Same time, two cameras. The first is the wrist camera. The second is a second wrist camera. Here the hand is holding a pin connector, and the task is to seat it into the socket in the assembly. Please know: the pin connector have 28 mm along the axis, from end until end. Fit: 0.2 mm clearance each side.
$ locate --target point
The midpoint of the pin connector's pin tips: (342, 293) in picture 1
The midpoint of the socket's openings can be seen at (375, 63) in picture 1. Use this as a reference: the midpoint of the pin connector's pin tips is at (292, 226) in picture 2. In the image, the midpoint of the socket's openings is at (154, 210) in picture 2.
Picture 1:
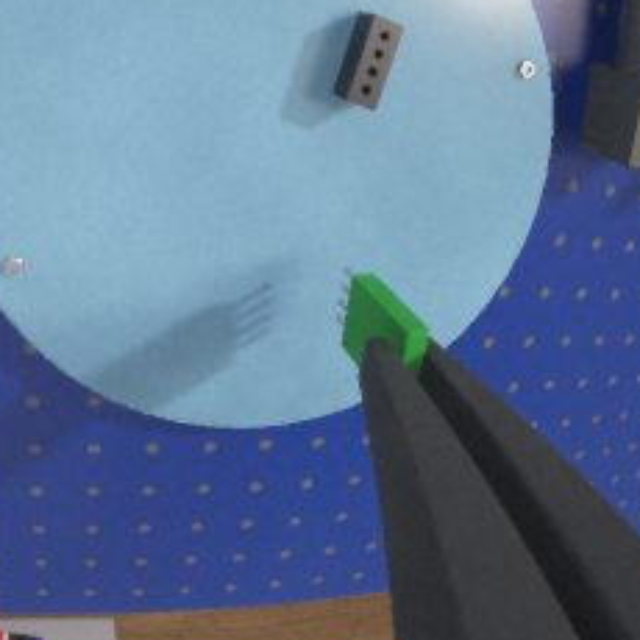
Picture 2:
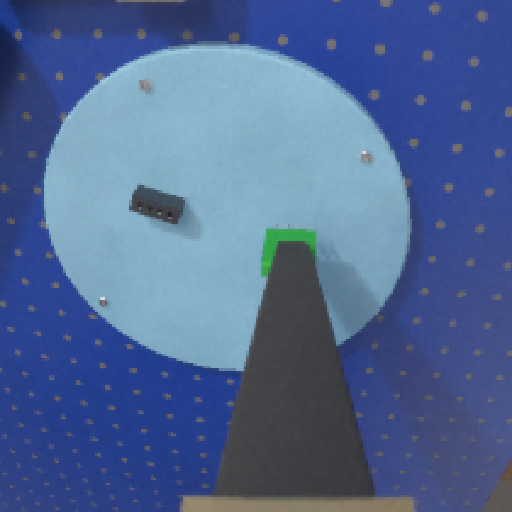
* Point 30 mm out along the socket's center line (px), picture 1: (465, 94)
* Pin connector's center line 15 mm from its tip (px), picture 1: (376, 332)
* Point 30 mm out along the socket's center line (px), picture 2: (127, 262)
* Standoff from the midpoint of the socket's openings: 1.3 mm
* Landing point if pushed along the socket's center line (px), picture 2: (292, 224)
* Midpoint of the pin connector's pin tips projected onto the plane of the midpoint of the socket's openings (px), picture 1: (339, 290)

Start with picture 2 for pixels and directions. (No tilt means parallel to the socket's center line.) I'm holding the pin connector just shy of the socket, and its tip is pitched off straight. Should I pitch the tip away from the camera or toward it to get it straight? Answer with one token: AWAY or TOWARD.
TOWARD

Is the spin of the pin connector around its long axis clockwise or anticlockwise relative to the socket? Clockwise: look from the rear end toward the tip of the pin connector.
Anticlockwise

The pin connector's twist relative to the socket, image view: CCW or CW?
CCW
